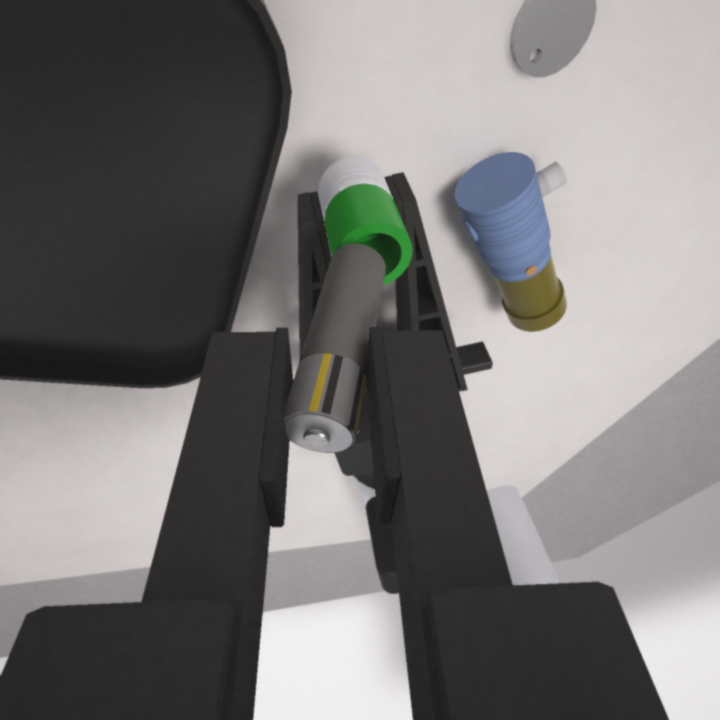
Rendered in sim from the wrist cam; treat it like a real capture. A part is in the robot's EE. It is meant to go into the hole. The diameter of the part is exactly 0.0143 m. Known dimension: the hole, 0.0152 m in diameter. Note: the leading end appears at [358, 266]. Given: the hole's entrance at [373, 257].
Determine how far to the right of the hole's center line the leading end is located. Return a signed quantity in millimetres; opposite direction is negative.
-4.4

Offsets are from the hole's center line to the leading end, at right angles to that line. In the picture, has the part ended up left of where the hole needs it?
Yes

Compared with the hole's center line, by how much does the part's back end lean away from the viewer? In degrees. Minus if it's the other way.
-6.0

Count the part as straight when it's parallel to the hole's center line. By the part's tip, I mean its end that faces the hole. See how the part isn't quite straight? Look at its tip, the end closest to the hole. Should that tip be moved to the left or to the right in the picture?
Left

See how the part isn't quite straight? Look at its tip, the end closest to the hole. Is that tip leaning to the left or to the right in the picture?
Right

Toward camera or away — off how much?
1.1 mm toward the camera.

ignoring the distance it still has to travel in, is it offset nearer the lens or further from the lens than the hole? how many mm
nearer the lens, 1.1 mm

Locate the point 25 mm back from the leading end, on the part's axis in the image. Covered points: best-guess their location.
[341, 336]

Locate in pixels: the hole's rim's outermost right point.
[401, 249]

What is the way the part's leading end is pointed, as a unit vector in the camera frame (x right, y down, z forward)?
[0.15, -0.75, 0.64]

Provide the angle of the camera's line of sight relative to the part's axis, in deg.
38.5

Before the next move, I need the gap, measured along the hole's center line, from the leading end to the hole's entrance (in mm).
2.8

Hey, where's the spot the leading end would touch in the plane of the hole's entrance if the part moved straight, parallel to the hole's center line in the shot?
[356, 259]

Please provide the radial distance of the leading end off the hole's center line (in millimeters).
4.5
